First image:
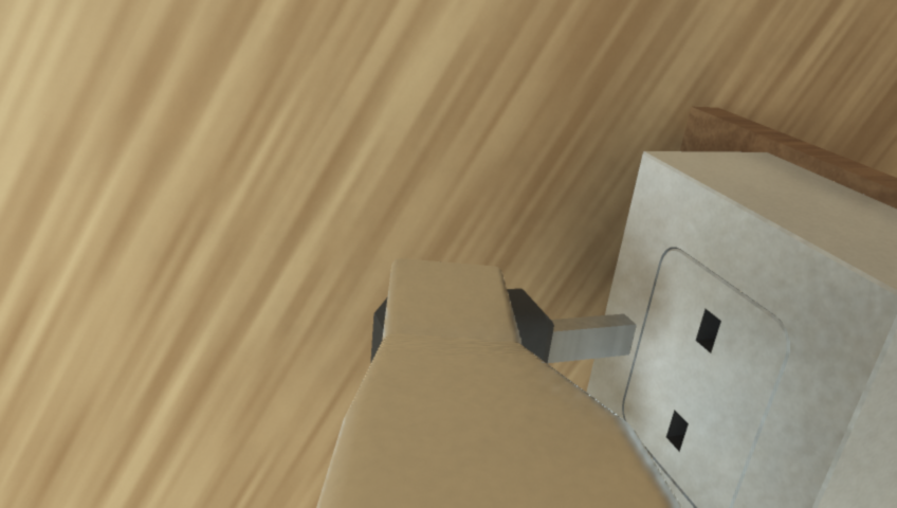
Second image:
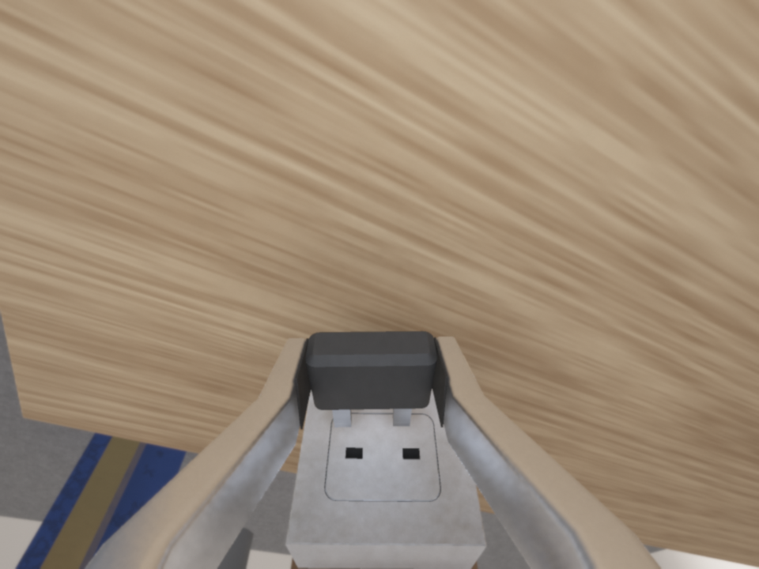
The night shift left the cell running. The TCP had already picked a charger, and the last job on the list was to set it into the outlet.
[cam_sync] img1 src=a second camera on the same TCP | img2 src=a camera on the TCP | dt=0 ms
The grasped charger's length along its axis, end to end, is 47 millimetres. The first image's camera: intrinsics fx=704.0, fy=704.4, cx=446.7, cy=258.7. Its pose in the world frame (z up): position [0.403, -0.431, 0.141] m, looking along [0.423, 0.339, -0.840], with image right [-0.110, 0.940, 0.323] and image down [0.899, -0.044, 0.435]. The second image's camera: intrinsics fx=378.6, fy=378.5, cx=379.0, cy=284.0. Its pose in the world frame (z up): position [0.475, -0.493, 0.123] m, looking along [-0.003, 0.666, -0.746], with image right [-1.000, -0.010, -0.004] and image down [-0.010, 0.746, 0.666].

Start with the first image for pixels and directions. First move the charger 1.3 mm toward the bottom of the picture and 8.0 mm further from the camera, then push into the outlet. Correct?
Not yet. That move goes the wrong way. Shift the charger 1.3 mm toward the bottom of the picture and 8.0 mm nearer to the camera. Then slide it straight in.
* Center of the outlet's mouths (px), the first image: [691, 382]
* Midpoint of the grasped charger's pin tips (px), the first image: [617, 384]
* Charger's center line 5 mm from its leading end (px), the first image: [593, 387]
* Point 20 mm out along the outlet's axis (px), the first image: [596, 394]
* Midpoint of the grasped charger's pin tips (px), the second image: [372, 422]
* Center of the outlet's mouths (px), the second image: [382, 453]
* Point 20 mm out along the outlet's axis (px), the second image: [383, 427]
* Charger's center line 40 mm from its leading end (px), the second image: [371, 357]
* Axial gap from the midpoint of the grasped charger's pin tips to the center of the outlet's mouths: 10.6 mm
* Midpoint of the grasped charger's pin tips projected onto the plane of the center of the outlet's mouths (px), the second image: [372, 435]
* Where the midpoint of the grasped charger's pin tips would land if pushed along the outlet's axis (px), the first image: [664, 379]

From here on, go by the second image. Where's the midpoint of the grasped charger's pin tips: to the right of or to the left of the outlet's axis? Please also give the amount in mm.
Left, 4.1 mm

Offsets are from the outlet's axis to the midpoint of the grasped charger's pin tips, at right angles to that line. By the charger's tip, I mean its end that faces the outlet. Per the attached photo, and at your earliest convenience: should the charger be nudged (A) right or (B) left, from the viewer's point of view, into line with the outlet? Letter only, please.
A
